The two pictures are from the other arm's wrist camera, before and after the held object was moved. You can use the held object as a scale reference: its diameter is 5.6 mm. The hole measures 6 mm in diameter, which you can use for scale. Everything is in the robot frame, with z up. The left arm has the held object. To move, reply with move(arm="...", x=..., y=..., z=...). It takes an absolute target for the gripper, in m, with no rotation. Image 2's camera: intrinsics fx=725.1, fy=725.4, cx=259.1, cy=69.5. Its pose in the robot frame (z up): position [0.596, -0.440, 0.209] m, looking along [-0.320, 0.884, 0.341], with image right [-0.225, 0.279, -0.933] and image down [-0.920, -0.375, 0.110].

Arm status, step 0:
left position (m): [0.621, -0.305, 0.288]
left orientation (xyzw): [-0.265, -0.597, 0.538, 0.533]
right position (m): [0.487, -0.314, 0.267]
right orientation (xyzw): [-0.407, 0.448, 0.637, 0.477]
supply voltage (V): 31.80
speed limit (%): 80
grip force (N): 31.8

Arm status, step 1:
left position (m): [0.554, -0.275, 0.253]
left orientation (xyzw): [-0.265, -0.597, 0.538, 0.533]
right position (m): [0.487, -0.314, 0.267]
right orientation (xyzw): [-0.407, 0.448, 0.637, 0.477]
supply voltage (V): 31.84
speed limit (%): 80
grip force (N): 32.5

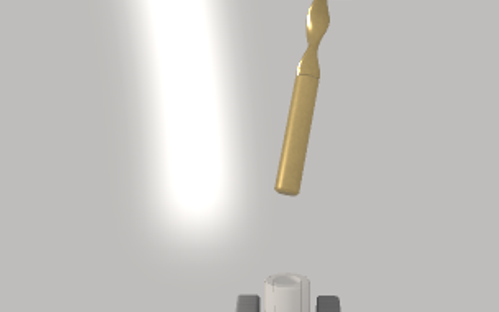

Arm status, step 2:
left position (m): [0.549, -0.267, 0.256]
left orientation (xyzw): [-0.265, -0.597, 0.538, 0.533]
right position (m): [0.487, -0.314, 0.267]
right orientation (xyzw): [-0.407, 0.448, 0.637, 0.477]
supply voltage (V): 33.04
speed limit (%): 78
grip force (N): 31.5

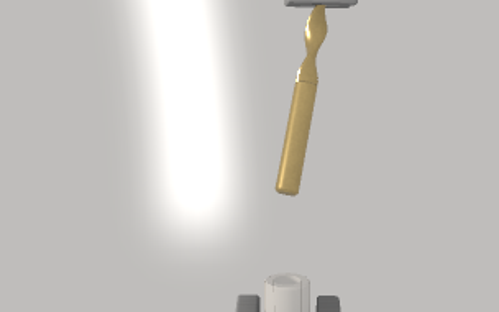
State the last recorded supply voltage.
33.04 V

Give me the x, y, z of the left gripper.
[0.549, -0.267, 0.256]
